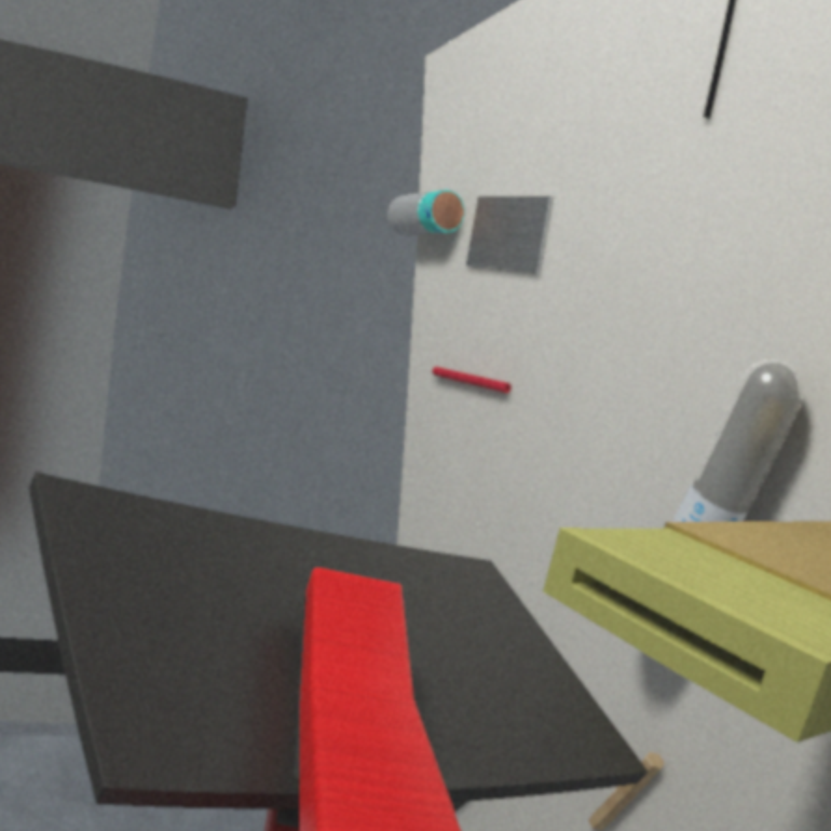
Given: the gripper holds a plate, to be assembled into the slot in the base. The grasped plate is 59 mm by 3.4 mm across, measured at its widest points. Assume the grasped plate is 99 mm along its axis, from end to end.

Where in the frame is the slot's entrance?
(659, 624)

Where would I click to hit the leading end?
(559, 664)

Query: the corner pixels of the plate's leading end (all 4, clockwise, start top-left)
(492, 560), (649, 771), (637, 784), (483, 572)

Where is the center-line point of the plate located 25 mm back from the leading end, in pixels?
(466, 659)

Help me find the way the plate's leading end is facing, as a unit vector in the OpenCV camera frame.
[0.81, 0.27, 0.51]

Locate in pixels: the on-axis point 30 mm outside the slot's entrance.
(558, 633)

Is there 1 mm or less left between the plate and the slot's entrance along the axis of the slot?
no

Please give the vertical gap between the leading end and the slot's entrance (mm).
32.3

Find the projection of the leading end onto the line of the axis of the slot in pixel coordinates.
(549, 633)

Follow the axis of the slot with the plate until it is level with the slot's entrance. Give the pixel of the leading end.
(669, 651)

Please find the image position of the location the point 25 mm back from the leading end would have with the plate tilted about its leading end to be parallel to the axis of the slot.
(454, 673)

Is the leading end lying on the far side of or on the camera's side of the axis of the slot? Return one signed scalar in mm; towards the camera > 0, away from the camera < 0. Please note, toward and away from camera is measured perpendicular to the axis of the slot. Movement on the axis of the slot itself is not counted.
2.5

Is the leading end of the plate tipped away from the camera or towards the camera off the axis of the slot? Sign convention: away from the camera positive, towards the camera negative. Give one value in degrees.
7.2

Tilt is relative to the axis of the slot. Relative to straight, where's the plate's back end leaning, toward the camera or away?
It's leaning toward the camera.

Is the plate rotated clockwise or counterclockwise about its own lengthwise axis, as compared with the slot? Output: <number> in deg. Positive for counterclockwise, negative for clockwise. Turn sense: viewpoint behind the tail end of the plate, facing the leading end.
-19.1

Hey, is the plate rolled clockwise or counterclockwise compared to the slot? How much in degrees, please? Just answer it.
19.1° clockwise

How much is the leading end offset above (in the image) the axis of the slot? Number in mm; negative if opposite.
-6.1

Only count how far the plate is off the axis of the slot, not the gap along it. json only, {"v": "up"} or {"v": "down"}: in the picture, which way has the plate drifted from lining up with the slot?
{"v": "down"}

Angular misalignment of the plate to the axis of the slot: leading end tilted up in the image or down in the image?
down

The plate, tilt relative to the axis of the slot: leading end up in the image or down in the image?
down
